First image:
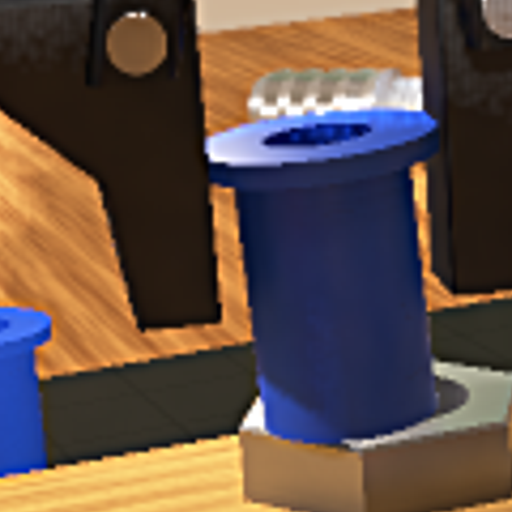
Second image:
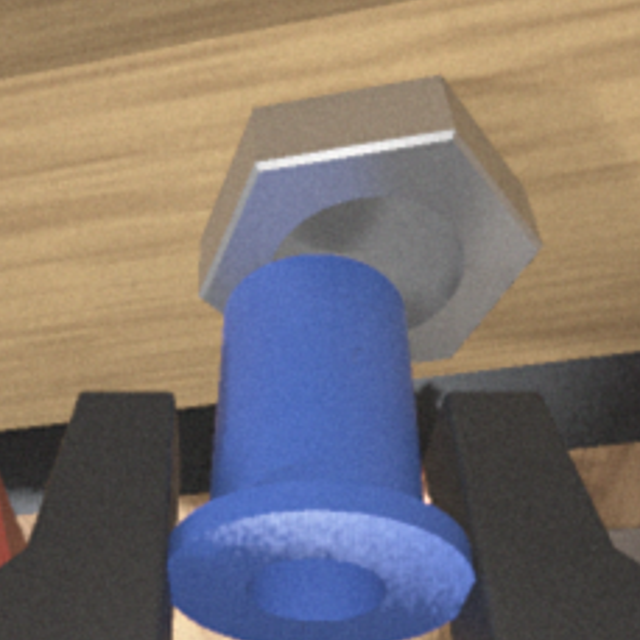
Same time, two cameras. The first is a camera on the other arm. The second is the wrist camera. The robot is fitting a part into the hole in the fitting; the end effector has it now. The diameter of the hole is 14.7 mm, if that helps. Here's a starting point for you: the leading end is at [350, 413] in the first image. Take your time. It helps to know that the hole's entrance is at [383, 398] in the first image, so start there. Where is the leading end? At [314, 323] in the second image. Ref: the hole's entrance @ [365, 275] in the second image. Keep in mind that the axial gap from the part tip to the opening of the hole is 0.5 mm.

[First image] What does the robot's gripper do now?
Swing the part's rear end 3 deg right, pivoting on its leading end. Move the part 2.8 mm right and 5.1 mm to the far side. Then push it straight in.
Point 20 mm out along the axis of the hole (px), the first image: [368, 168]
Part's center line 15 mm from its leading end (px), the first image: [329, 238]
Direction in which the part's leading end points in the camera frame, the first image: [0.13, 0.95, 0.28]
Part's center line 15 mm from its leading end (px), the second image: [315, 479]
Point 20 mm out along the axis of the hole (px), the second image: [395, 499]
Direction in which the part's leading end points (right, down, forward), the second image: [0.05, -0.80, 0.59]
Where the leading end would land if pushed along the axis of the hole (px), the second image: [313, 318]
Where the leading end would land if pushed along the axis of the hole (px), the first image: [351, 419]
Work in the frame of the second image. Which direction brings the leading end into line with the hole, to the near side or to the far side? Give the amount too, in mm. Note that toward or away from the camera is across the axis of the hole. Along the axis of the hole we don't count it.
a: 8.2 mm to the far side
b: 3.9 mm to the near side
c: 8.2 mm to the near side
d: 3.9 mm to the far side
b
